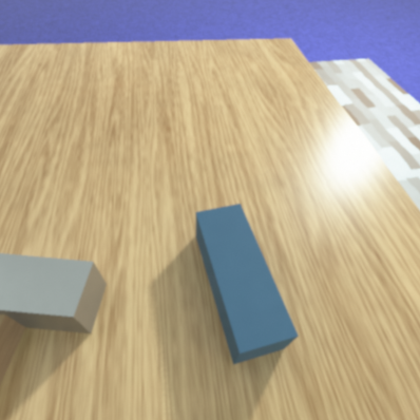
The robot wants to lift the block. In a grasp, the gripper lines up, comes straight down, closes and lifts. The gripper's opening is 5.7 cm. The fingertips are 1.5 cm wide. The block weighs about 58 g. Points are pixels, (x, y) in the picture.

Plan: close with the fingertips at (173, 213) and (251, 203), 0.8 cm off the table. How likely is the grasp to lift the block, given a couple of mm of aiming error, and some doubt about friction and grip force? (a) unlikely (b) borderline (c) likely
a
